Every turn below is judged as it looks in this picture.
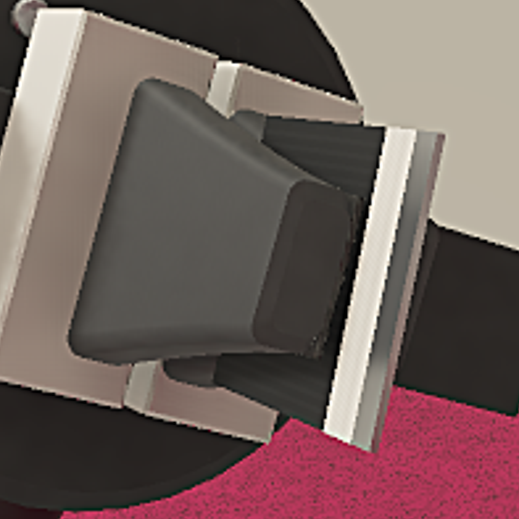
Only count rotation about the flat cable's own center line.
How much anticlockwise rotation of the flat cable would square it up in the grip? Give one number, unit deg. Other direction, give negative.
-4
